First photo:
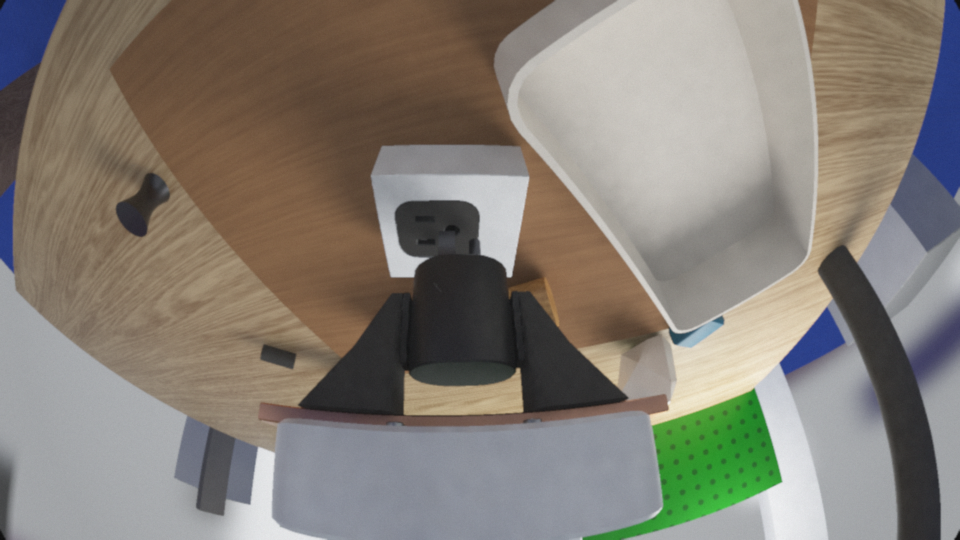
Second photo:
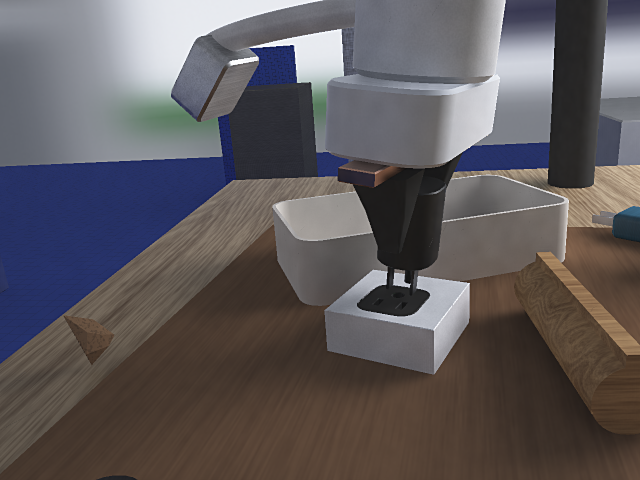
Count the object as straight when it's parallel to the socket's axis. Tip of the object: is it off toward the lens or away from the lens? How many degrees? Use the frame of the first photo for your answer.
Toward the lens, 7°
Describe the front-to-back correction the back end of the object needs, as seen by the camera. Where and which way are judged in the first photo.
Leaning toward the camera
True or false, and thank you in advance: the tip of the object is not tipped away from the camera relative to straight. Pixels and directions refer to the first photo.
True
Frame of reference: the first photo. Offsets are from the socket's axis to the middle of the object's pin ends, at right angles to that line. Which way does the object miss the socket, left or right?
right
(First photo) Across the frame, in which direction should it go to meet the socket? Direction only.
left
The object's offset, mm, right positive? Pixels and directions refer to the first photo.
9.4 mm
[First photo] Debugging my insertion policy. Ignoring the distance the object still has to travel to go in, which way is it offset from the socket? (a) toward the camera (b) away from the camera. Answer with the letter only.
b
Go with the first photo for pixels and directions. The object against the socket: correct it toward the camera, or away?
toward the camera
